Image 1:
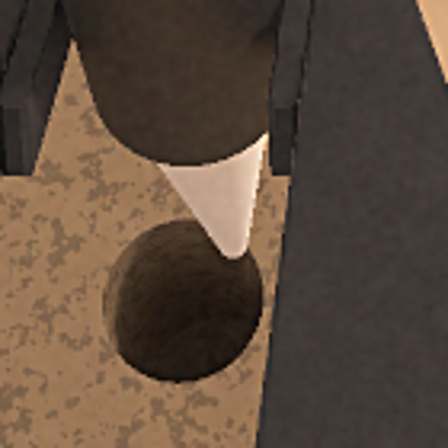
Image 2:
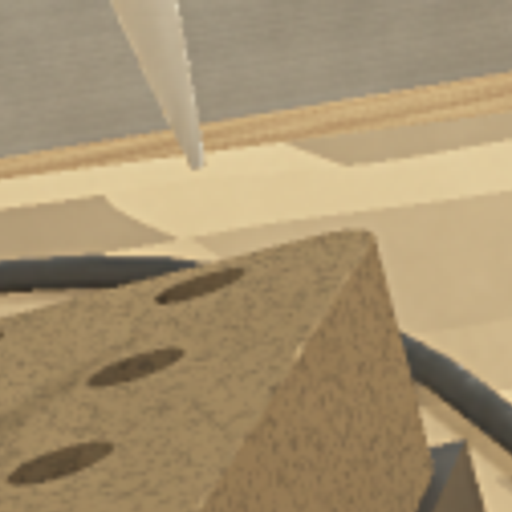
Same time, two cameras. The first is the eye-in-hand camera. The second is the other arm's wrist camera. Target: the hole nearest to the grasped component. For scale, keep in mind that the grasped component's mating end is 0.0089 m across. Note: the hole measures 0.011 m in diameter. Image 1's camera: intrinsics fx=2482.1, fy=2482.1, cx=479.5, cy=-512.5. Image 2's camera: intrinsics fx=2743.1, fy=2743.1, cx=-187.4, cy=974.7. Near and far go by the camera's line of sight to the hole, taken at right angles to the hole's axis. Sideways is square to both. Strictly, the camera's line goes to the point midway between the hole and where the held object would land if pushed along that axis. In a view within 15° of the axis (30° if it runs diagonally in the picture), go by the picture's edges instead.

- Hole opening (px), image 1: [183, 299]
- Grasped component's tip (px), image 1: [233, 244]
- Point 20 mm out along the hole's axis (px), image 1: [150, 212]
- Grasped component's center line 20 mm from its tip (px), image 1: [205, 120]
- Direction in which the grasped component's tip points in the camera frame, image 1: [0.00, 0.60, 0.80]
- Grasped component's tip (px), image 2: [198, 168]
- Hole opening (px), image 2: [199, 286]
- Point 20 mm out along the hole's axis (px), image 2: [151, 115]
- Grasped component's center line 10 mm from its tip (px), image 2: [171, 82]
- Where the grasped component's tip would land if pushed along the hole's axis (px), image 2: [227, 271]
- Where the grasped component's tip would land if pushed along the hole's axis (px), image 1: [248, 295]
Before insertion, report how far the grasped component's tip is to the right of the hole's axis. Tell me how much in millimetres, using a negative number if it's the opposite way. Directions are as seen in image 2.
3
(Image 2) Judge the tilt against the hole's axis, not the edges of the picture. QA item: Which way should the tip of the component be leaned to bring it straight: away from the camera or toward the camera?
The tip should be leaned 3° away from the camera.
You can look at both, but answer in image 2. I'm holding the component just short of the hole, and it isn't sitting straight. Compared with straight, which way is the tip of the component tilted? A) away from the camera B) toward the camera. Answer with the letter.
B
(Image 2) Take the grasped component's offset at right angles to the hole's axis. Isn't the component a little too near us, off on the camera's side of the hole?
No
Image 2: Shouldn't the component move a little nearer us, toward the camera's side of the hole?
Yes
